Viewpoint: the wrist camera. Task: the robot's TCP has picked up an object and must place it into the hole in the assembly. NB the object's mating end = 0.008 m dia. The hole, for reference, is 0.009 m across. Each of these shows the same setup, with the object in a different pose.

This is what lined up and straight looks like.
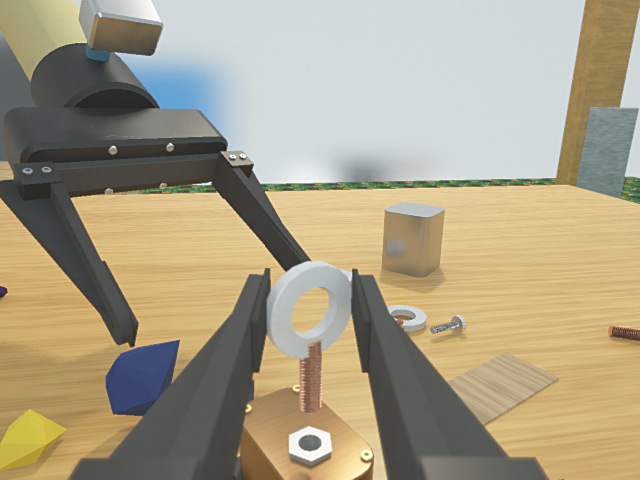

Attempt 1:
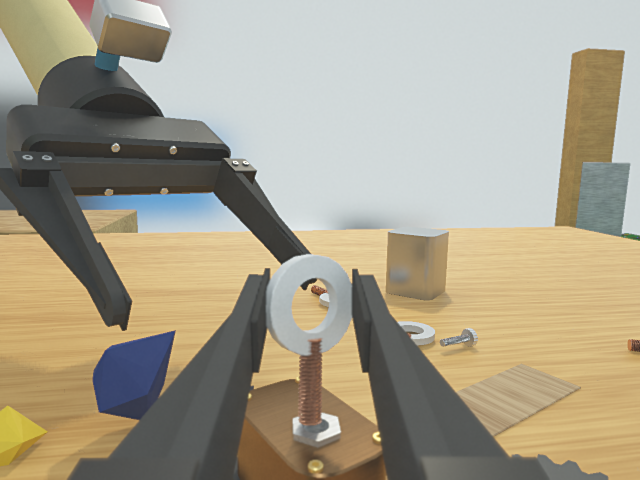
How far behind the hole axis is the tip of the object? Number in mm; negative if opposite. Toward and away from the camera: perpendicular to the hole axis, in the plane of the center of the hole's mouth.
-0.5
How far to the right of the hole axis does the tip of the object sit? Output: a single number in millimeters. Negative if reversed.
-2.1
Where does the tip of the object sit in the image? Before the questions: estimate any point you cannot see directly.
(309, 421)
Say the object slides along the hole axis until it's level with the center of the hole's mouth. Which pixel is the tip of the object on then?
(309, 426)

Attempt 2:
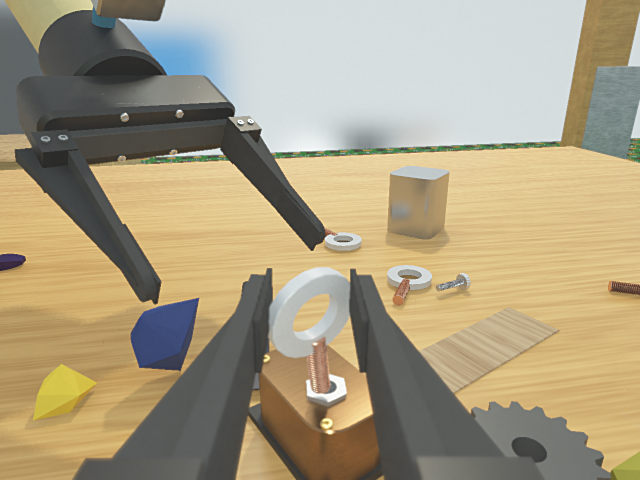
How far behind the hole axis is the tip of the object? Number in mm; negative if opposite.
-4.6
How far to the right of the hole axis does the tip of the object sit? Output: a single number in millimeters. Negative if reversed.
-2.2
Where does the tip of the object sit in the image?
(320, 386)
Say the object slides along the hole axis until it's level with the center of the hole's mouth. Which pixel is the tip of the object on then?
(320, 394)

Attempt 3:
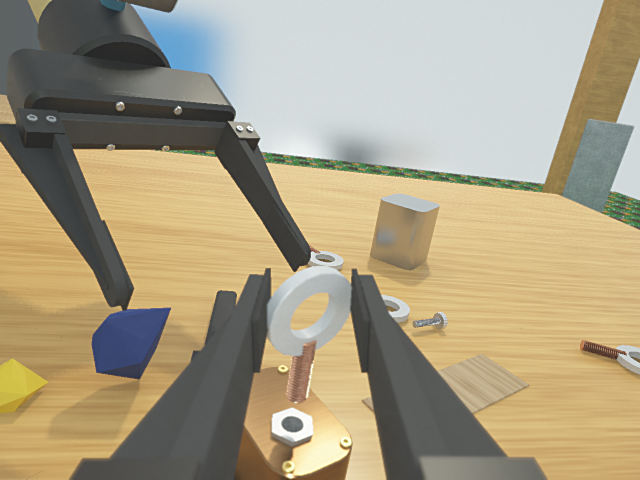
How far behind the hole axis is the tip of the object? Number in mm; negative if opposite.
1.4
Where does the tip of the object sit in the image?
(296, 396)
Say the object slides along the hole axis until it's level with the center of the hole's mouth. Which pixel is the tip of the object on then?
(292, 421)

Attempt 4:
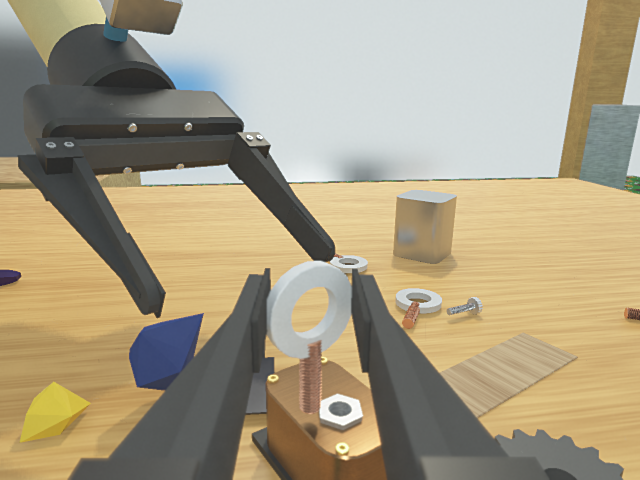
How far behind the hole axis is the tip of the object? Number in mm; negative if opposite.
-4.0
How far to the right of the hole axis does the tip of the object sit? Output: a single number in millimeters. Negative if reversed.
-10.9
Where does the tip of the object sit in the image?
(310, 407)
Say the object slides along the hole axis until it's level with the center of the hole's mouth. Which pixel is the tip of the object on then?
(310, 415)
